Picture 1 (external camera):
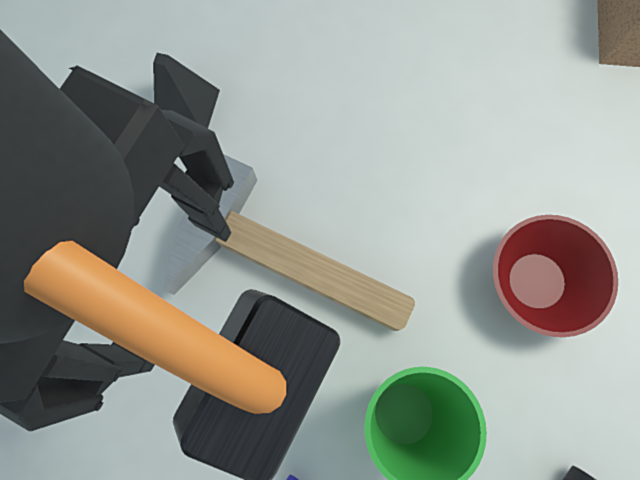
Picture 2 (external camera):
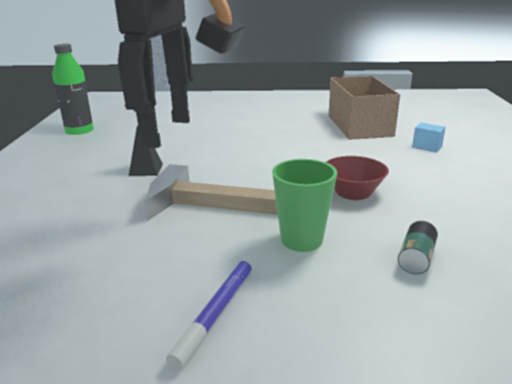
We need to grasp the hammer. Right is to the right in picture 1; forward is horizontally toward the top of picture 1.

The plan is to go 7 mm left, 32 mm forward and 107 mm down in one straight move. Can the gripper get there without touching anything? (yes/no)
no
